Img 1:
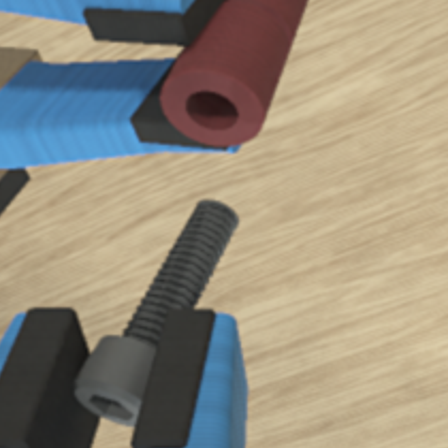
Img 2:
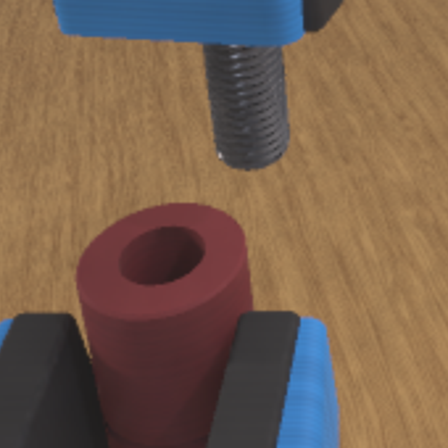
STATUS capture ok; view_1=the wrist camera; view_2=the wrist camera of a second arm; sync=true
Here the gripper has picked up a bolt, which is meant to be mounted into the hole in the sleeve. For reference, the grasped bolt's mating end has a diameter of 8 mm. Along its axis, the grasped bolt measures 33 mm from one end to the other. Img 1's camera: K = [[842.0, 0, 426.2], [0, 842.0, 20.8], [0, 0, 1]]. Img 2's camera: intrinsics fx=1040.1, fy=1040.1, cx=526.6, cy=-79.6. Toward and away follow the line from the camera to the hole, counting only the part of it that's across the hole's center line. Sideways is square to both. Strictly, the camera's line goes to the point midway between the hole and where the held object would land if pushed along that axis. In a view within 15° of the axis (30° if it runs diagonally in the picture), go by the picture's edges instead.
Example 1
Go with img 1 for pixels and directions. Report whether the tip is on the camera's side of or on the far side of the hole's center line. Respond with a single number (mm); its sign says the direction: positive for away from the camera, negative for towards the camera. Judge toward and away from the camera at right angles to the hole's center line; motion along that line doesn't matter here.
+8

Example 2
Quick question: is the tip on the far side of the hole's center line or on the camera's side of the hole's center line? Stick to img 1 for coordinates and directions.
Far side

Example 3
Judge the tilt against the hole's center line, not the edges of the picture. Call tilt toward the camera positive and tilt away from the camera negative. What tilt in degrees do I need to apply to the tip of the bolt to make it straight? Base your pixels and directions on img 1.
-7°

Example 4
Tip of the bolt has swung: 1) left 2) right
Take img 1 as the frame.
2

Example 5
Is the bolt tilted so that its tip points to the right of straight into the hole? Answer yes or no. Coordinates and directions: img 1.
yes
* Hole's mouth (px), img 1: (211,110)
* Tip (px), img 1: (218,213)
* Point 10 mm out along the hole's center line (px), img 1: (193,153)
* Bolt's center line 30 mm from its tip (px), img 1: (124,384)
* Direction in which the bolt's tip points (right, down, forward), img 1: [0.27, -0.64, 0.72]
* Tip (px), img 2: (253,144)
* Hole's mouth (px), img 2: (162,254)
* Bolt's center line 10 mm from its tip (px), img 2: (246,77)
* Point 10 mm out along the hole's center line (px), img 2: (151,183)
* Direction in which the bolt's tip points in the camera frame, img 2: [-0.08, 0.82, 0.57]
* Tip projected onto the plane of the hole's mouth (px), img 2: (262,240)
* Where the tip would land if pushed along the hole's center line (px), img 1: (241,153)
